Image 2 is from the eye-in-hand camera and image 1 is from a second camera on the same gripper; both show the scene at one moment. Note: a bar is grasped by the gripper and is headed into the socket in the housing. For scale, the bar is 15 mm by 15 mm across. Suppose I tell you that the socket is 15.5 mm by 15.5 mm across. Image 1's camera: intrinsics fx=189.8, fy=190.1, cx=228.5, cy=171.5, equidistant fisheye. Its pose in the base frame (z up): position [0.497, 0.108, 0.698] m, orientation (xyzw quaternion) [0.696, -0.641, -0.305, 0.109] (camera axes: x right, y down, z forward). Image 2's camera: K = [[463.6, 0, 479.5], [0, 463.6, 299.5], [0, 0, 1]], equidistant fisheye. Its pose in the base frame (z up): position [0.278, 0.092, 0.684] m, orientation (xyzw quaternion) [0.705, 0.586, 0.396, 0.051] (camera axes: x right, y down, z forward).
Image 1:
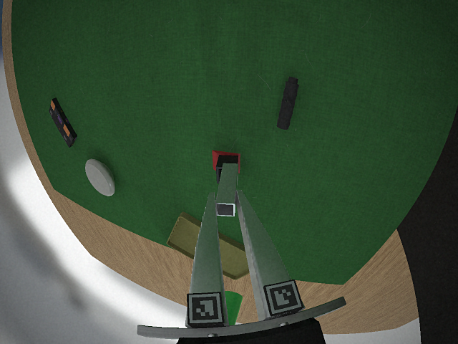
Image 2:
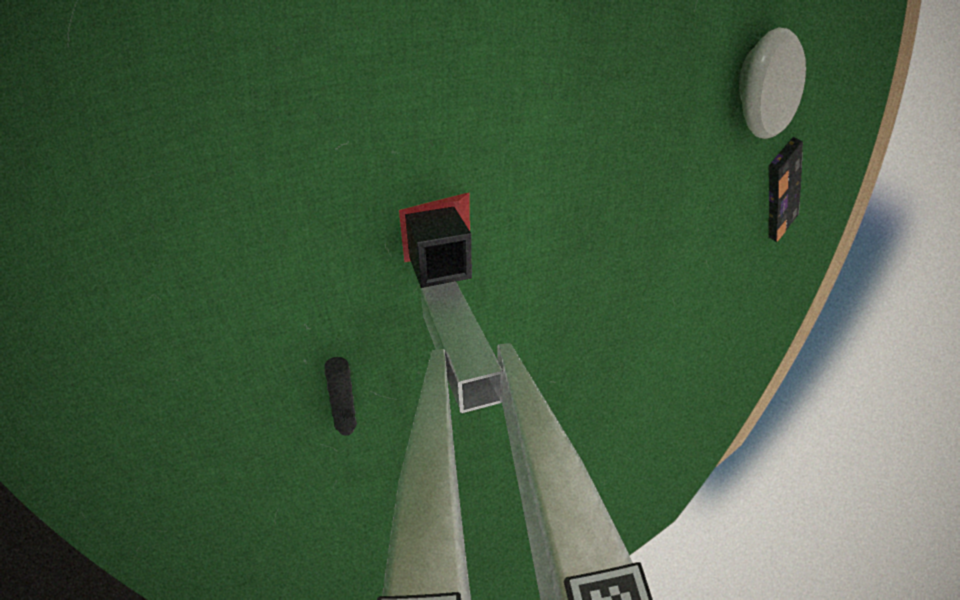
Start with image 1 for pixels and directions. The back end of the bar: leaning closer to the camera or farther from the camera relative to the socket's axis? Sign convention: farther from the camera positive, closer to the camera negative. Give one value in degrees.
+2
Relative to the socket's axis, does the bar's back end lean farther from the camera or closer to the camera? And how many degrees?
Farther, 2°
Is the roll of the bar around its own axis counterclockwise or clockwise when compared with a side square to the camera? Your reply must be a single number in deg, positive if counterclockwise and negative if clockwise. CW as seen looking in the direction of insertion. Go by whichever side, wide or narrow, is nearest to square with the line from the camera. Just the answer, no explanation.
+7
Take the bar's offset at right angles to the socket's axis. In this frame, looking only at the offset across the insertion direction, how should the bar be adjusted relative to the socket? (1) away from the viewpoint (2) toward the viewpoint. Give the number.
1
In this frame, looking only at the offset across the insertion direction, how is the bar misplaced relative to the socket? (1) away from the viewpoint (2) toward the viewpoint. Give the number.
2
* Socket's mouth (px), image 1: (226, 176)
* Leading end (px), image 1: (230, 169)
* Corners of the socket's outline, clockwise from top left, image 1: (219, 169), (233, 170), (233, 182), (219, 181)
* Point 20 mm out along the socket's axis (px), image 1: (224, 188)
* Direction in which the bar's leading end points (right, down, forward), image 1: [0.09, -0.60, 0.80]
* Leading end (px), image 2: (439, 300)
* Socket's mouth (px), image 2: (445, 261)
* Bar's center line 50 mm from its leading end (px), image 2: (478, 386)
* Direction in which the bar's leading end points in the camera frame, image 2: [-0.32, -0.55, 0.77]
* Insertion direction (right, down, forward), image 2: [-0.32, -0.59, 0.75]
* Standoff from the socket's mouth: 7.1 mm
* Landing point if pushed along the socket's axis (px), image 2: (435, 290)
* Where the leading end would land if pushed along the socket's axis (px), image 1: (231, 165)
